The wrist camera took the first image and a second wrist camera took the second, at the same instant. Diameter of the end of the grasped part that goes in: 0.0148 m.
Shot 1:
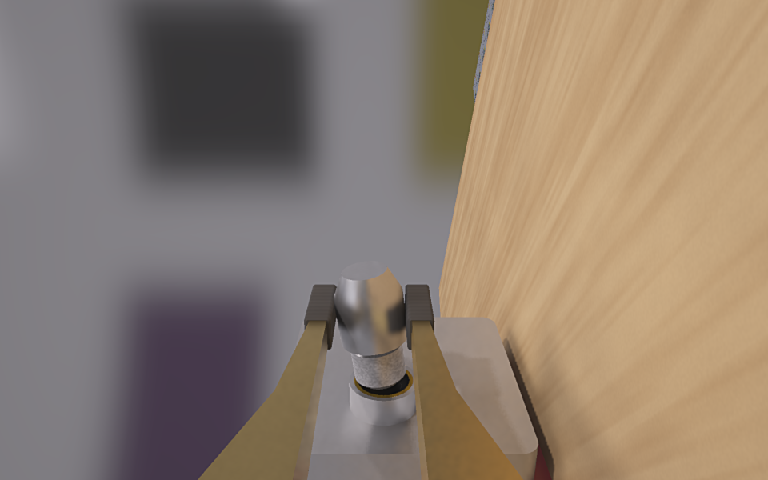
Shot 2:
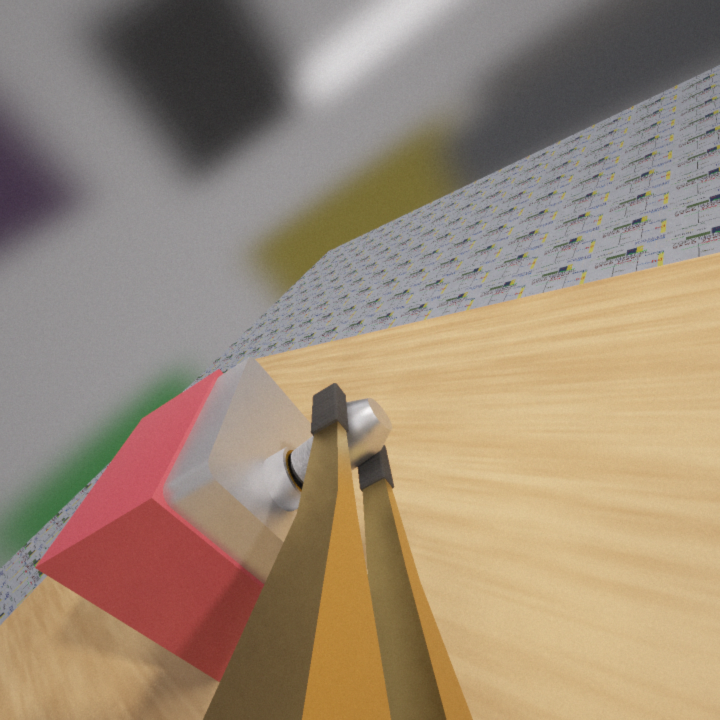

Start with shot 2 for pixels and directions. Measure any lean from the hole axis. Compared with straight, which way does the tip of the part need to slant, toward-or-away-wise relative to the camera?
Toward the camera
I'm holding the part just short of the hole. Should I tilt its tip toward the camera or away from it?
Toward the camera.
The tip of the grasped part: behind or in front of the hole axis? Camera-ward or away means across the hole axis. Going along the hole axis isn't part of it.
in front
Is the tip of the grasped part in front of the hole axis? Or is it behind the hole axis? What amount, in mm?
1 mm in front
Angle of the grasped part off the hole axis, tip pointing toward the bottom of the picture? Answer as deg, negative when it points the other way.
6
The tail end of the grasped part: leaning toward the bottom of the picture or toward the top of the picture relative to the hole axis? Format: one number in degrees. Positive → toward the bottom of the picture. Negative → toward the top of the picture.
-6
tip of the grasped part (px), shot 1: (381, 378)
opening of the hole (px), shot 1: (383, 379)
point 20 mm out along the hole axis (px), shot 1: (383, 319)
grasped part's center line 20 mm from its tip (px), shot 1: (371, 317)
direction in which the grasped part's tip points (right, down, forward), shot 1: [0.13, 0.93, 0.35]
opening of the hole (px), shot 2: (300, 472)
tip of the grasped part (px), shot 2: (301, 471)
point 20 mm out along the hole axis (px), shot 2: (349, 445)
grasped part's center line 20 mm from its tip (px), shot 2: (346, 438)
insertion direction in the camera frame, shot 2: [-0.84, 0.51, 0.18]
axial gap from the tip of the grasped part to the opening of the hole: 1 mm
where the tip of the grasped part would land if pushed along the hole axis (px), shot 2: (299, 472)
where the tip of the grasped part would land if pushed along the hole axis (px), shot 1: (381, 381)
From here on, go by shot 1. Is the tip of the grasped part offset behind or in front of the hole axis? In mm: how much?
1 mm in front
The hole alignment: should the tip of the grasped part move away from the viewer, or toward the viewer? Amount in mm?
1 mm away
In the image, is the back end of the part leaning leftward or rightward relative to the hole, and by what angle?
Leftward, 8°
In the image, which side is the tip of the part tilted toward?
Right
